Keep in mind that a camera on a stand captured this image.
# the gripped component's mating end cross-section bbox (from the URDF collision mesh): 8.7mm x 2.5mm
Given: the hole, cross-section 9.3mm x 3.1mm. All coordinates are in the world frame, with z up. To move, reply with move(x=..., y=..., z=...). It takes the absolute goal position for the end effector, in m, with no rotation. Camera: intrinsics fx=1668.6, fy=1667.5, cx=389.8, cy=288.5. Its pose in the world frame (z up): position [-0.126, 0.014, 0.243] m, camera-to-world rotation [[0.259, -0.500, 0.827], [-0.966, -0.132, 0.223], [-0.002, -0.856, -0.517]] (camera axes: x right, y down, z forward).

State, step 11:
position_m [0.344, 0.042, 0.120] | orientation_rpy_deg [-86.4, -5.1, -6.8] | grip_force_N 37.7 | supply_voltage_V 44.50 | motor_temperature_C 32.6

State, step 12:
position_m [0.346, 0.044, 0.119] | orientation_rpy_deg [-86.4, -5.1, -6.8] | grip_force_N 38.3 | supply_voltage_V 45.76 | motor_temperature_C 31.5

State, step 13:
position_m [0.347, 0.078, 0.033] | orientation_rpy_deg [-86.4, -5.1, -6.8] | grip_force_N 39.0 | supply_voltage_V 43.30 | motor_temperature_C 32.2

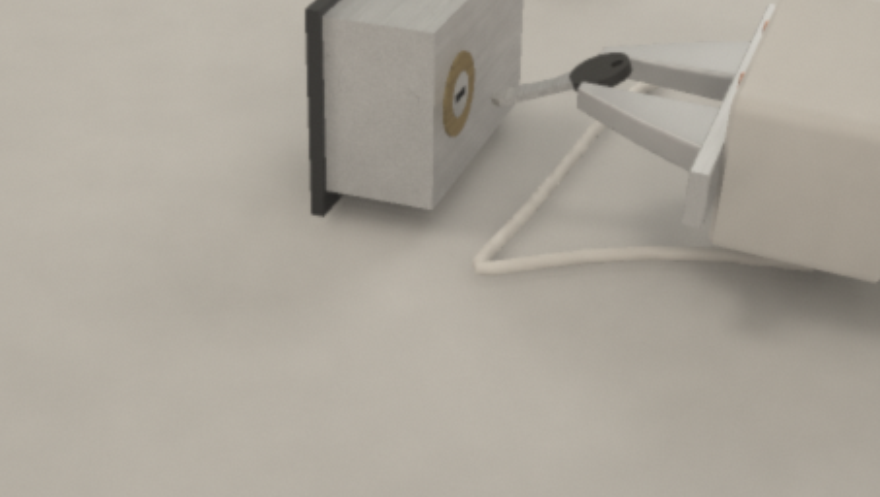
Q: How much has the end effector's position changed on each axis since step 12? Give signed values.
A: [0.001, 0.034, -0.086]
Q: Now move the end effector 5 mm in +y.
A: move(x=0.347, y=0.083, z=0.033)
